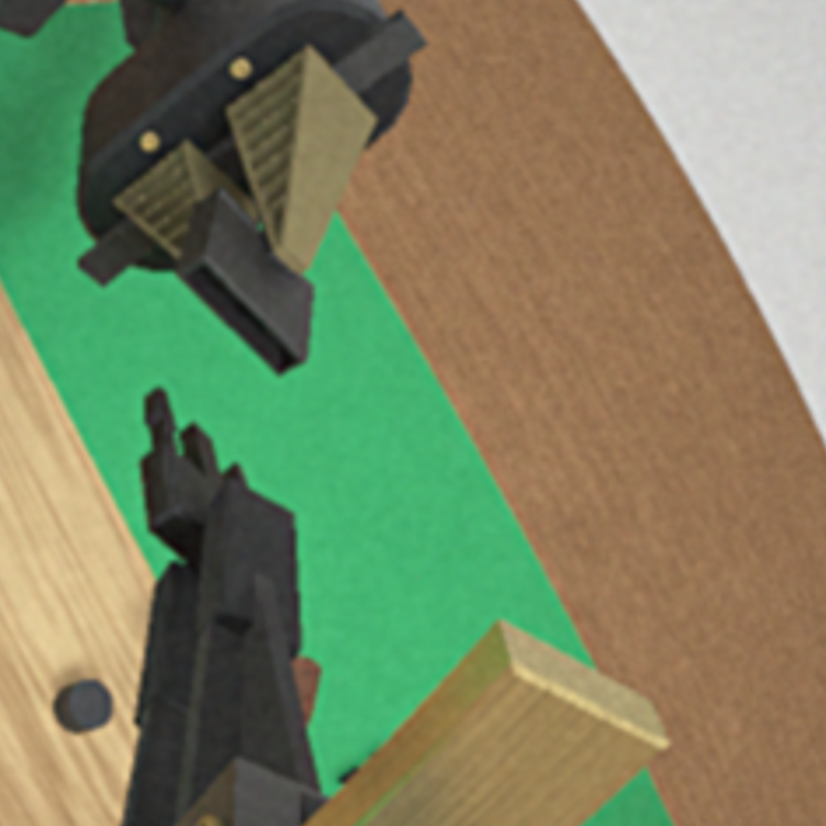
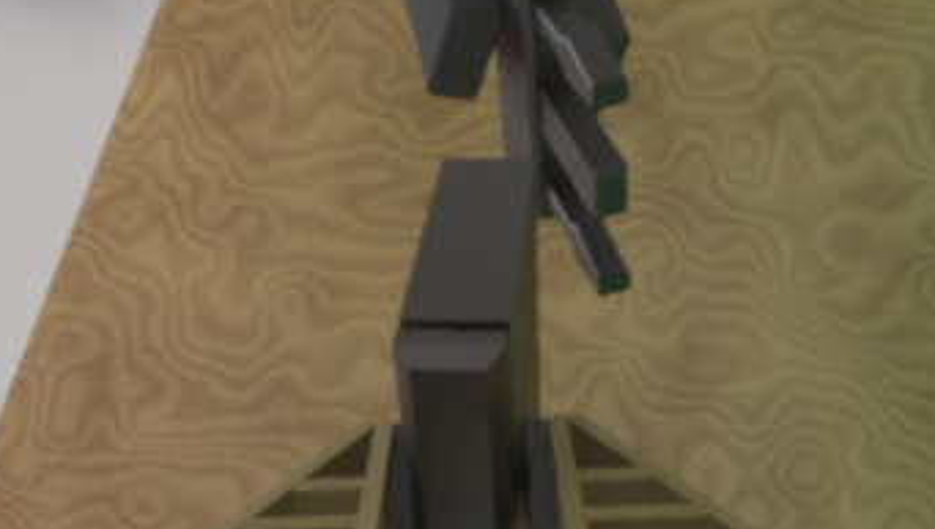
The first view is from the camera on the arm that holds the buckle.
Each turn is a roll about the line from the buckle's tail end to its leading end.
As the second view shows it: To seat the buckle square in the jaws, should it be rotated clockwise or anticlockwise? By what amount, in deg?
Clockwise, 21°

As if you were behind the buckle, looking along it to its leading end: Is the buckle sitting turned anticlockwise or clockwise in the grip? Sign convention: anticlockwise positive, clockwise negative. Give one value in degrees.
-21

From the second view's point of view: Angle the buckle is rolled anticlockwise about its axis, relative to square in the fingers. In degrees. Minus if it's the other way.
21

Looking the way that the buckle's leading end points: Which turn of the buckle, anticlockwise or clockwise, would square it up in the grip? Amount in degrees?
Anticlockwise, 21°
